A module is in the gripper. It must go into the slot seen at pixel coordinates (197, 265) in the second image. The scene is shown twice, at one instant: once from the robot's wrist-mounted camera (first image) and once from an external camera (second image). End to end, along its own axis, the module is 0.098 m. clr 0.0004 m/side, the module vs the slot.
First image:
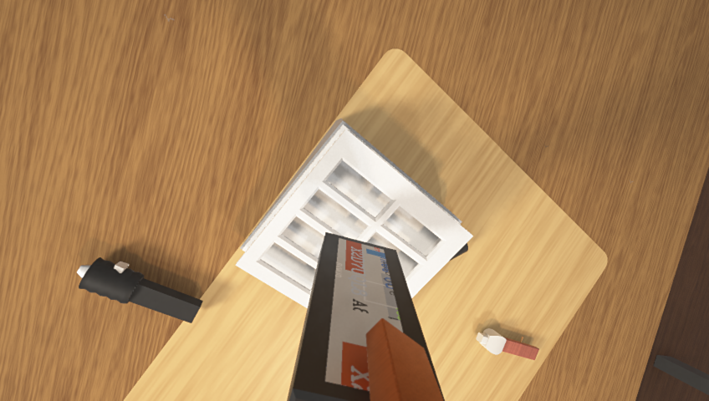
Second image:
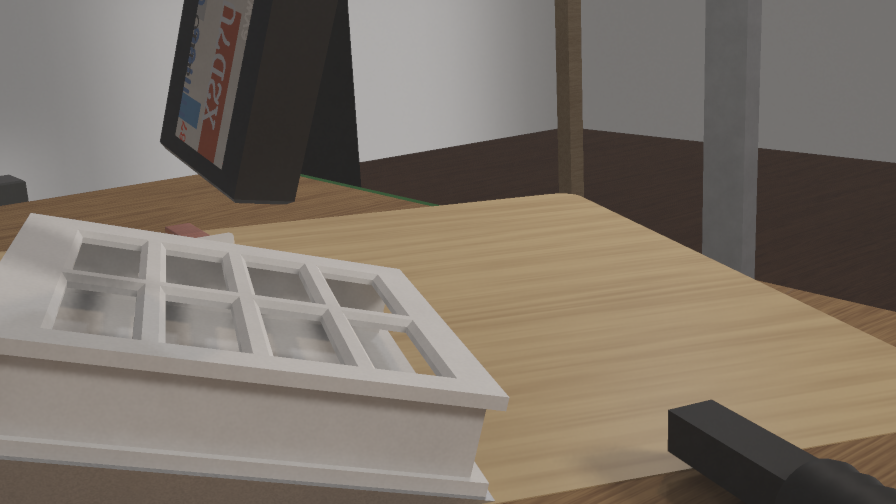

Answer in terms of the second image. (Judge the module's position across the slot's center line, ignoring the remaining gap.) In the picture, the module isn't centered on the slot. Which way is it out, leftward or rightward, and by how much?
Rightward, 2 mm

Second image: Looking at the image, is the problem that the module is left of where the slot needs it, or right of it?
It's right of it.

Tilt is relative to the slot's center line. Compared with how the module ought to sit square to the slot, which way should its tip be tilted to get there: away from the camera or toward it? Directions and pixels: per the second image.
Toward it

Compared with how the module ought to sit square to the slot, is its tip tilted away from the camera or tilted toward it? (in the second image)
Away from the camera

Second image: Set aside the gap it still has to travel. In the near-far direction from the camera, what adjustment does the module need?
Move it farther from the camera.

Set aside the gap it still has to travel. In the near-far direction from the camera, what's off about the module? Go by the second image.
It's too near the camera.
